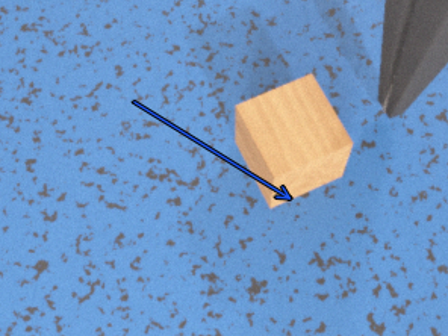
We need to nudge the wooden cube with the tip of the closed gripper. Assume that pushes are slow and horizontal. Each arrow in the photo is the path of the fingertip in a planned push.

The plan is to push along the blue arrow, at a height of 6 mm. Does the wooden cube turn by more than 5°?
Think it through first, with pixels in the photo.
The push goes from (133, 101) to (289, 198).
In the photo, it goes mostly right.
The center of mass is at (290, 142). Projected to the push's height, it's at (289, 151).
The push's line passes below the center of mass.
Pushing right, below the center of mass, turns it counterclockwise.
Answer: Yes
